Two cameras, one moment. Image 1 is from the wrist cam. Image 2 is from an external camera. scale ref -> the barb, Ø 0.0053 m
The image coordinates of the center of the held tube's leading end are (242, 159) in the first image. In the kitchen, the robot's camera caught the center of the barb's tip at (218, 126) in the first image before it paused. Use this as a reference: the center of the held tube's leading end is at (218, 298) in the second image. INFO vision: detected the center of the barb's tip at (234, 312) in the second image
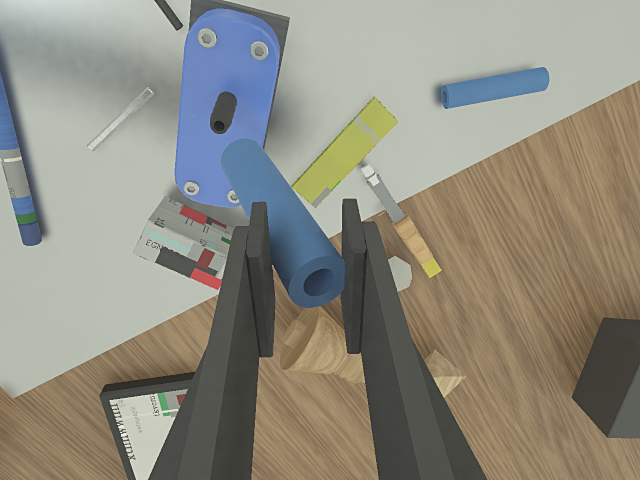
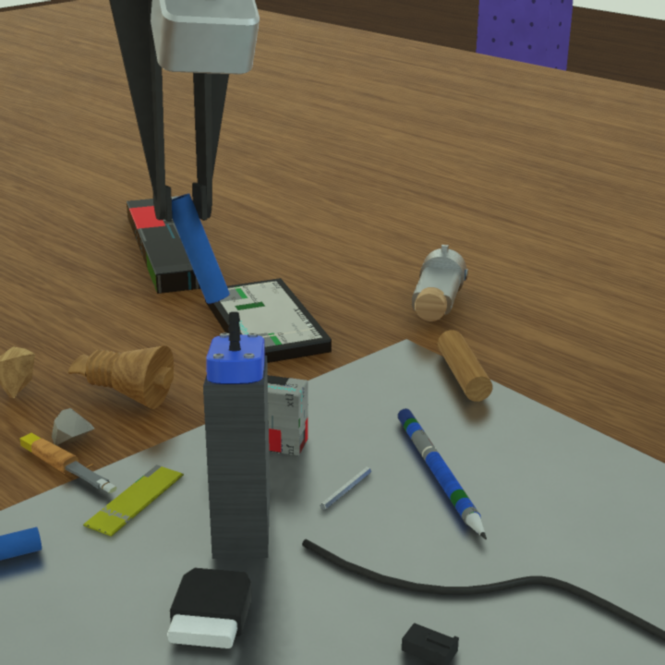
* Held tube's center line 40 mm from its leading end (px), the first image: (304, 257)
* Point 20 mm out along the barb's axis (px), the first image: (206, 164)
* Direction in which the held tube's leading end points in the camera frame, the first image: [-0.38, -0.56, 0.74]
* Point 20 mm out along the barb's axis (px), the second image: (233, 266)
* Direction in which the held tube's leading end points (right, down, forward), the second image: [0.34, 0.90, 0.27]
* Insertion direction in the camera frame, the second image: [0.00, 0.98, 0.20]
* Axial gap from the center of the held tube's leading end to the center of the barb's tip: 0.005 m
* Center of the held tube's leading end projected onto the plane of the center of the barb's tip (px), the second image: (218, 310)
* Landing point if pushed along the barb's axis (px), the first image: (244, 149)
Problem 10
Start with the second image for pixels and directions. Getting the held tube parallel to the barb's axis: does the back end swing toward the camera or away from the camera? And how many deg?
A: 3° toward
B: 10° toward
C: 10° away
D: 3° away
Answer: D
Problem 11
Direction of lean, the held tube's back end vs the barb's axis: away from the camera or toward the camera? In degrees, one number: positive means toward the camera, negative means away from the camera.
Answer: 3
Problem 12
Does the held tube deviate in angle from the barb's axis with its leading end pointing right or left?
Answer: Right
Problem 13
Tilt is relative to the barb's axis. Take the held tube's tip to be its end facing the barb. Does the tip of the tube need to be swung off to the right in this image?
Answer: No.
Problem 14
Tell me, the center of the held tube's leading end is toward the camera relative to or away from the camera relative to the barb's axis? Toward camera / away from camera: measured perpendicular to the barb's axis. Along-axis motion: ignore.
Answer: Away
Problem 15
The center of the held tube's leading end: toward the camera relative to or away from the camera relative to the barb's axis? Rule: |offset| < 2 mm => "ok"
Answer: Away
